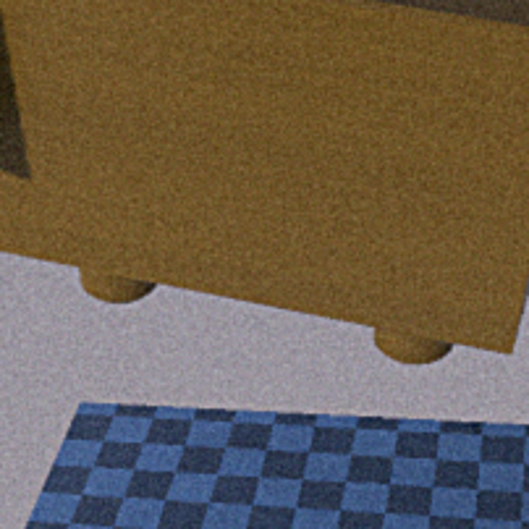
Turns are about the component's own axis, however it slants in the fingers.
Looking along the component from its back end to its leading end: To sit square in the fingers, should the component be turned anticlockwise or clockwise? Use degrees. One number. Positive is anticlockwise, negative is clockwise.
16

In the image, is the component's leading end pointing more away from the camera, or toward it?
Away
